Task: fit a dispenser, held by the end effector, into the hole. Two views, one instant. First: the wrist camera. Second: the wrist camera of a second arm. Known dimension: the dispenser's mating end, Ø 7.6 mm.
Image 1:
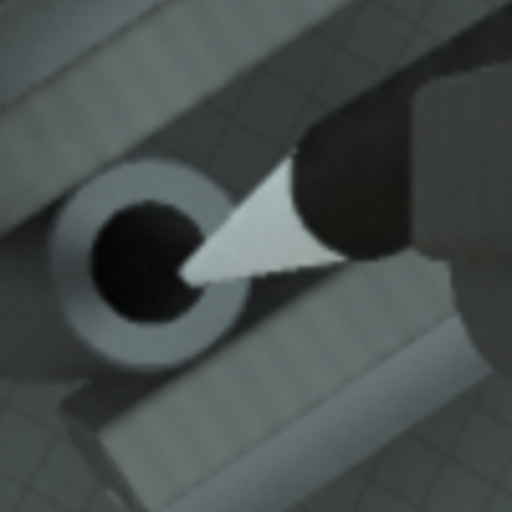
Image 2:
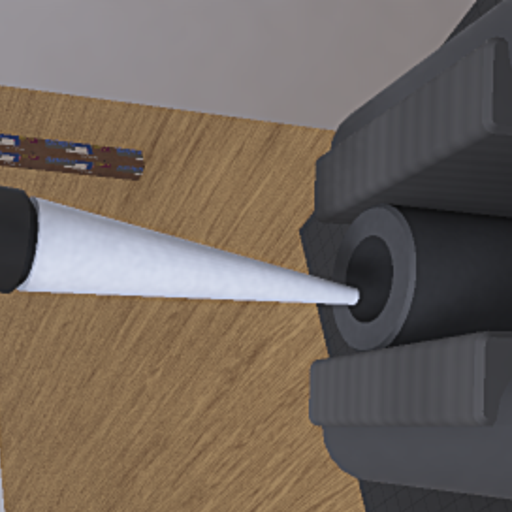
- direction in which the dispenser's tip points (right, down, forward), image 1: [-0.18, 0.10, 0.98]
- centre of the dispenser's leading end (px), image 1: (193, 272)
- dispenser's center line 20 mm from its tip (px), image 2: (156, 264)
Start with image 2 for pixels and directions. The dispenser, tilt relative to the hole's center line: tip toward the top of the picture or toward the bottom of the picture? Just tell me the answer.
down
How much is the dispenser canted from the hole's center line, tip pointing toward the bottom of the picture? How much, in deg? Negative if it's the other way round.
4
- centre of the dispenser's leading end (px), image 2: (354, 296)
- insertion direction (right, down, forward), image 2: [0.94, 0.01, 0.33]
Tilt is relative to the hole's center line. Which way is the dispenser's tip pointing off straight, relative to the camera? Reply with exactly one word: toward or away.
away
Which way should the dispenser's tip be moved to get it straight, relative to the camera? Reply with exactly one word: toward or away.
toward
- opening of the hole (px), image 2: (368, 279)
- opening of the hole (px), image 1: (150, 263)
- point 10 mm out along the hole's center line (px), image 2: (272, 272)
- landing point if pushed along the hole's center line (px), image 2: (376, 298)
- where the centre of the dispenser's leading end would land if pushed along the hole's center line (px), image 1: (183, 275)
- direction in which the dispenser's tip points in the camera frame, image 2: [0.92, 0.08, 0.38]
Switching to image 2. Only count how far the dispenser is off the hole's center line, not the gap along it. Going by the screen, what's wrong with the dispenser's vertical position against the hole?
It's low
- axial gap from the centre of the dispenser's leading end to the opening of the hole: 2.4 mm
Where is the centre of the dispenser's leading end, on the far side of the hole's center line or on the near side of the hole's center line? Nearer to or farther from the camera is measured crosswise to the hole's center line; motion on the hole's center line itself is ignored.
near side
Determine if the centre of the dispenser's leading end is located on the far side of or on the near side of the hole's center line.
near side
